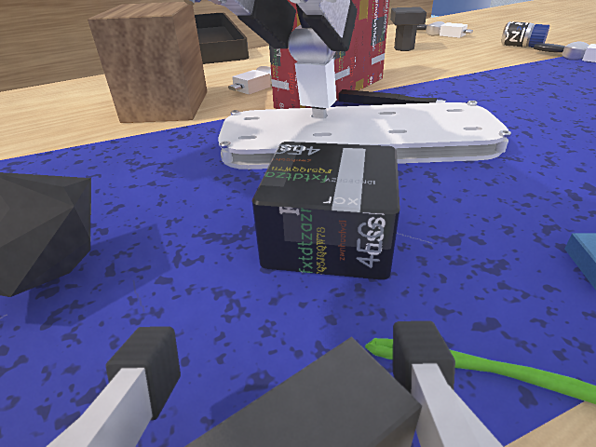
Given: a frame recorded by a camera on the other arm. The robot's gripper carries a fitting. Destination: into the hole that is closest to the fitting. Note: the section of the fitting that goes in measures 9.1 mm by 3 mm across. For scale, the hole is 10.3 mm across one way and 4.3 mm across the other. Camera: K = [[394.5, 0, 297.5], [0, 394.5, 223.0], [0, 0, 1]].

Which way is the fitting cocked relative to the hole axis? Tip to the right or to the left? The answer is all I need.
Right
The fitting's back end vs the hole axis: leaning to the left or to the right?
Left
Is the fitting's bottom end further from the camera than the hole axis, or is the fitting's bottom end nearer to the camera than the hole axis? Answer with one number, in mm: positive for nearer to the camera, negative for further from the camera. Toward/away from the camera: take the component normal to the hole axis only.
3
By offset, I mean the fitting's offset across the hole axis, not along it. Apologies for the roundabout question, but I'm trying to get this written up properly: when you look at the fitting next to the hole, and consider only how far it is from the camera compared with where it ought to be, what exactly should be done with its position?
Move it farther from the camera
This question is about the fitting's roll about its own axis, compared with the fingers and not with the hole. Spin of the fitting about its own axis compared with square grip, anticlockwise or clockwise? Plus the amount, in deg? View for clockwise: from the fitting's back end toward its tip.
Can't tell exactly from this view: probably between 21.0° clockwise and 10.0° anticlockwise. A closer look or another angle would help.
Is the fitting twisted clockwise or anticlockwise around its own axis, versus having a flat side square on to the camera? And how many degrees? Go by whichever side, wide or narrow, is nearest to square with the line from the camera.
Hard to tell from this view: probably between 35.0° clockwise and 4.0° clockwise. I'd look again from closer, or from another side.
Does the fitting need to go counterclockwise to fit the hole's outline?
Yes
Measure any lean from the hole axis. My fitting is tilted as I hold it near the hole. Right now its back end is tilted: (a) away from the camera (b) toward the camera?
b
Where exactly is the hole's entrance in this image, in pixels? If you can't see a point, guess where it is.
(319, 115)
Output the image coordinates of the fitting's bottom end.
(319, 116)
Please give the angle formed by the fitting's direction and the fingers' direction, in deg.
48.9
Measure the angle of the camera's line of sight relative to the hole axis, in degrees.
69.0
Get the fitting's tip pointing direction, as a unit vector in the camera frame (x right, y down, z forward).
[0.13, 0.75, 0.65]
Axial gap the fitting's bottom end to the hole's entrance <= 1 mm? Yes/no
Yes
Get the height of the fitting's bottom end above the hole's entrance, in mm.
1
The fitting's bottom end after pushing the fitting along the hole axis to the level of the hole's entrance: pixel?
(319, 117)
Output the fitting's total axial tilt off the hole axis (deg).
7.4
